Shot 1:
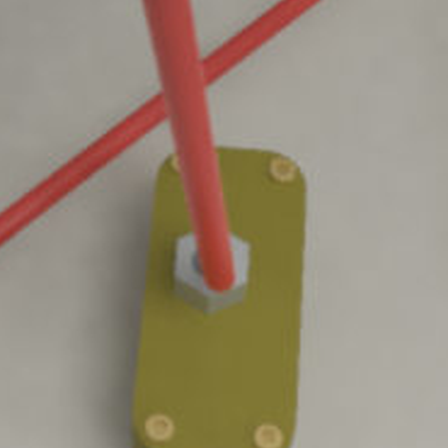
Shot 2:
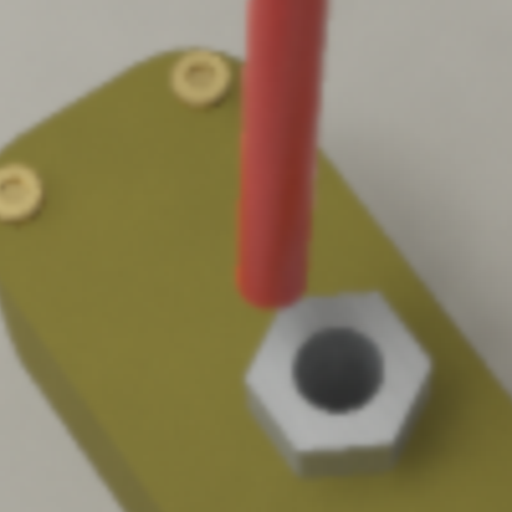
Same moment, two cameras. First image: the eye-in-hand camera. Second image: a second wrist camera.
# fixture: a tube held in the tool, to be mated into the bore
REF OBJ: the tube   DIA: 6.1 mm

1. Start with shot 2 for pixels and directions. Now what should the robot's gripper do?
Swing the tube's back end 4.1 degrees left and 8.7 degrees closer to the camera, pivoting on its tip. Shift the tube 5.3 mm right and 5.8 mm closer to the camera. Then guide it straight in.

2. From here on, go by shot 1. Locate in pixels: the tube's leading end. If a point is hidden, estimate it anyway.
(219, 277)

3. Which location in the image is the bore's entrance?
(212, 260)

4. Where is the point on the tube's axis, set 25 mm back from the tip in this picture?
(208, 217)

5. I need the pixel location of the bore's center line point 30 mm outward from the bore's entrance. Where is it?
(222, 176)

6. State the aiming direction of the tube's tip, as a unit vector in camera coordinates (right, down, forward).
[0.15, 0.32, 0.93]

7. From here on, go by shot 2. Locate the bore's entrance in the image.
(338, 370)

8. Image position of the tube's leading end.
(272, 280)

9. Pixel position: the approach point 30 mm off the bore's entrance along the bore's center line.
(334, 231)

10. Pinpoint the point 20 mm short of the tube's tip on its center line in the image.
(279, 148)

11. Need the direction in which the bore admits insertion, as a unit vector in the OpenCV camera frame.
[0.00, 0.40, 0.92]

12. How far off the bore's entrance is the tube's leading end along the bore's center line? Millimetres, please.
7.5 mm

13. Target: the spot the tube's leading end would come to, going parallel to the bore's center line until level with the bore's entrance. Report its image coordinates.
(274, 312)

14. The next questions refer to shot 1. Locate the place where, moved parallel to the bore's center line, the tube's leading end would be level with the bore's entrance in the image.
(217, 295)

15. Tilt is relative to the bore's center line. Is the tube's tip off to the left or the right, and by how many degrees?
The right, 7.7°
